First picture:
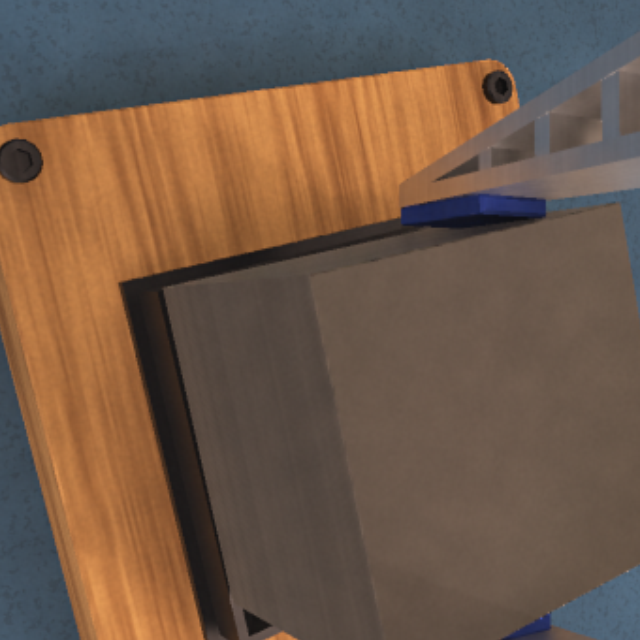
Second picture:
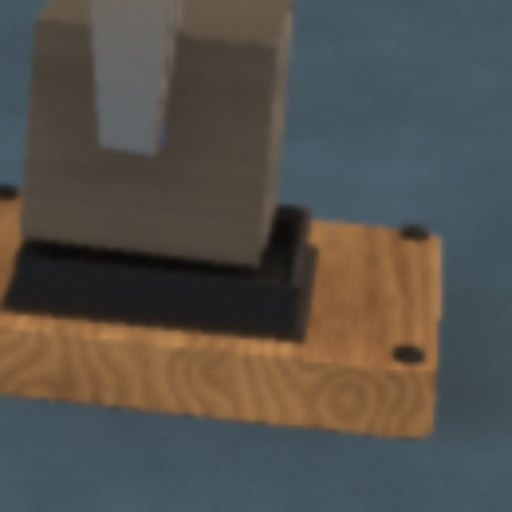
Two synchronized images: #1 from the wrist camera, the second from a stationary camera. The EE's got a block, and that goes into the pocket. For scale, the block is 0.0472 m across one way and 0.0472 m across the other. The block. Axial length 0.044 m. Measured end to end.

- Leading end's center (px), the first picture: [336, 403]
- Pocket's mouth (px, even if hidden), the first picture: [359, 419]
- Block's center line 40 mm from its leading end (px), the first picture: [498, 424]
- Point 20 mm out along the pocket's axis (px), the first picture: [430, 433]
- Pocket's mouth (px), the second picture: [168, 231]
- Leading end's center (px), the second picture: [151, 220]
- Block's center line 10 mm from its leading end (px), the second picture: [155, 171]
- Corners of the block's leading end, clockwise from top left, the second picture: [52, 177], [276, 203], [259, 266], [18, 237]
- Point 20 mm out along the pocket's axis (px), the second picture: [174, 134]
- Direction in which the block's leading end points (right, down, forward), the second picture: [-0.07, 0.99, 0.08]
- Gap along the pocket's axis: 0.9 mm
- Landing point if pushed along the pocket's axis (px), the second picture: [151, 224]
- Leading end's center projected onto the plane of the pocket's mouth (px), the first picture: [334, 402]

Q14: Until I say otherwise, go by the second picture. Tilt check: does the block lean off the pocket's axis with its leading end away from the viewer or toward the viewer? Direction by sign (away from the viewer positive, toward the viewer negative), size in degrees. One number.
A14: -0.9

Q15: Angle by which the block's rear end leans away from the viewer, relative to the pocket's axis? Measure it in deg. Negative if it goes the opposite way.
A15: 0.9

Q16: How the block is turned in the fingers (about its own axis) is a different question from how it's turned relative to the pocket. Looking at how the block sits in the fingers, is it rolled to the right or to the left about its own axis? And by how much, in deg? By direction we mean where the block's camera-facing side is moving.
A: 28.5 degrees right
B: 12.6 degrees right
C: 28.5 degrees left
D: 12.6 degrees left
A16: B

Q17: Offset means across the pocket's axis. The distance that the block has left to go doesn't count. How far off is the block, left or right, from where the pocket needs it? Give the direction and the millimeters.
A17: 3.5 mm left

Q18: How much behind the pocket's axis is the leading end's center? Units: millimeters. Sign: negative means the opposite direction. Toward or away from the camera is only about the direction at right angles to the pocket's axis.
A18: 4.2

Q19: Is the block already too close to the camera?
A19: No

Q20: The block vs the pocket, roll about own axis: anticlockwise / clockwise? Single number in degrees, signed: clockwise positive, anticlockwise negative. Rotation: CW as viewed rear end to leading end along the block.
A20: 1.0

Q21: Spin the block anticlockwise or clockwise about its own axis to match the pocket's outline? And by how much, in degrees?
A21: Anticlockwise, 1.0 degrees

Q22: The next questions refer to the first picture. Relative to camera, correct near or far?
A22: Far

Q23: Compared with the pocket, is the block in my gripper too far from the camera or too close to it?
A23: It's too close to the camera.
